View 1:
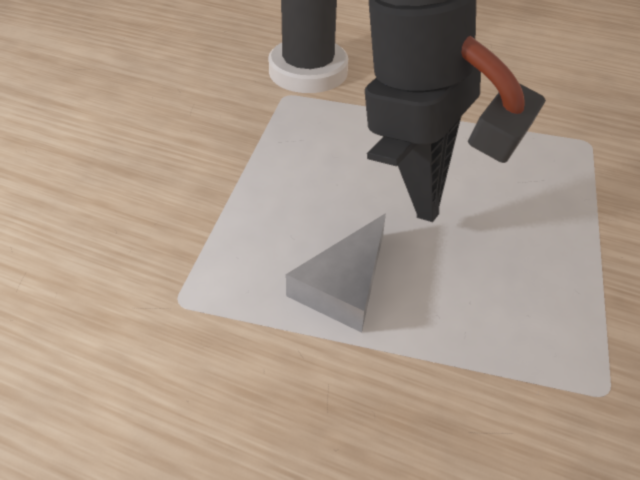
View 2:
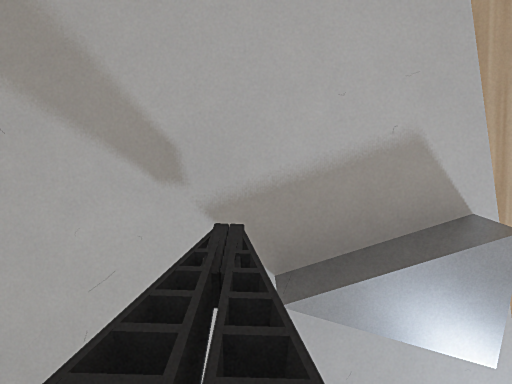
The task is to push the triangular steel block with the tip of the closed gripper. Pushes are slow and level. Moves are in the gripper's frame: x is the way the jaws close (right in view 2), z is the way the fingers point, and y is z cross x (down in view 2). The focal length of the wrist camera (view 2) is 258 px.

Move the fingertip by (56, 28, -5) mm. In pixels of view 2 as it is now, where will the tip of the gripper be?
(349, 301)

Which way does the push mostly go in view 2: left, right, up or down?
right

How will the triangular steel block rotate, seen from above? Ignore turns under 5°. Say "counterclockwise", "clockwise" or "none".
counterclockwise
